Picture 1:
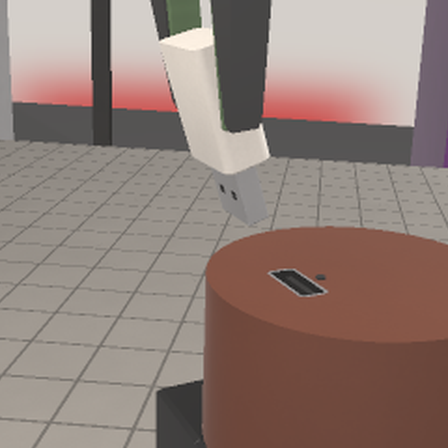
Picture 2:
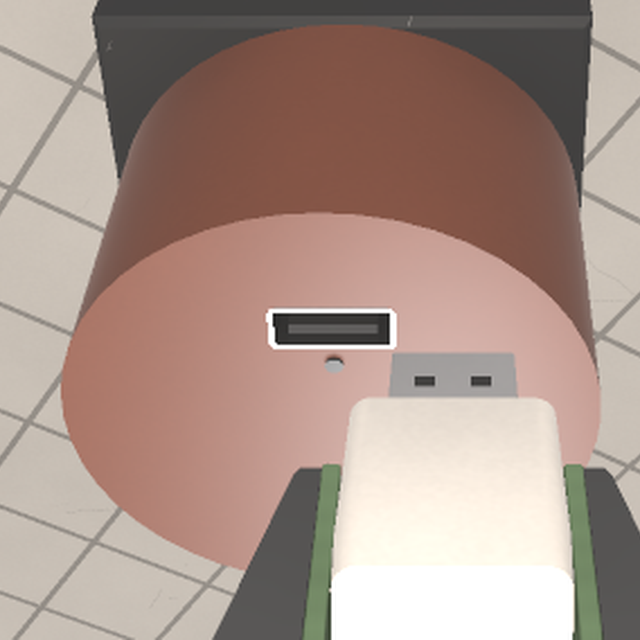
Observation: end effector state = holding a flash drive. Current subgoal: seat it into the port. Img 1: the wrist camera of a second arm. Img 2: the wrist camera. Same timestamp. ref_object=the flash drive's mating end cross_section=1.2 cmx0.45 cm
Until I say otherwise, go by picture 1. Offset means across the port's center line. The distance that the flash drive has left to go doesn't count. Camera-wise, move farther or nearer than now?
Nearer
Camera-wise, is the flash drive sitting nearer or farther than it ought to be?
farther
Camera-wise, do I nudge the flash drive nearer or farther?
nearer
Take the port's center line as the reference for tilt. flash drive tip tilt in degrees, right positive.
16
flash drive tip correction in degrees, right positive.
-16
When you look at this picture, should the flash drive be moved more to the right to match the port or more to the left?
right
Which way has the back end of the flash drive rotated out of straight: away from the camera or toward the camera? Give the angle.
Toward the camera, 9°
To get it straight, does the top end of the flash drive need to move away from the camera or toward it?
Away
